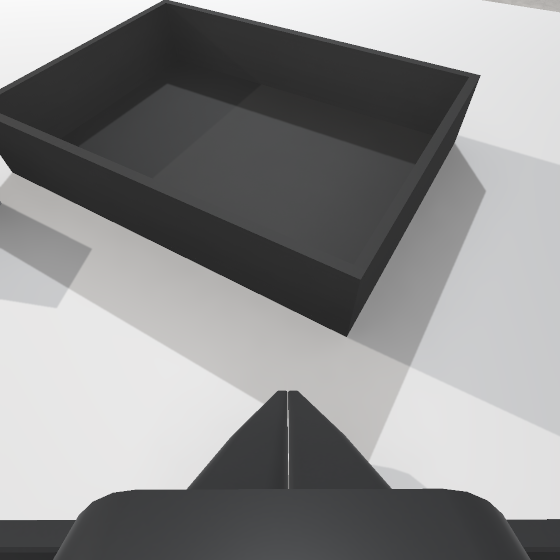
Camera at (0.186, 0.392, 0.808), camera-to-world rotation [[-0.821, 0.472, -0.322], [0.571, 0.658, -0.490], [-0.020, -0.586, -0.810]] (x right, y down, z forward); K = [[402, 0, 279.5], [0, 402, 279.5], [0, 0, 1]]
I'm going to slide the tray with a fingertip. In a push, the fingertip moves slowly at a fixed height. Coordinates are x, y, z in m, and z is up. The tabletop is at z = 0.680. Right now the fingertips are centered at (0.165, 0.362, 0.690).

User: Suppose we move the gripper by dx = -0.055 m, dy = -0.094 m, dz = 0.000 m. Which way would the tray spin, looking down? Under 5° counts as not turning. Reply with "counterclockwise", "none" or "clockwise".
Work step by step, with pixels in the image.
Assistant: The push goes from (287, 413) to (266, 171).
In the image, it goes mostly up.
The center of mass is at (235, 139).
The push's line passes right of the center of mass.
Pushing up, right of the center of mass, turns it counterclockwise.
Answer: counterclockwise

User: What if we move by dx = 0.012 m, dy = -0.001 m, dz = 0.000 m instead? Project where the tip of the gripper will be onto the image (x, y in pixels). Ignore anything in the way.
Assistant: (251, 434)
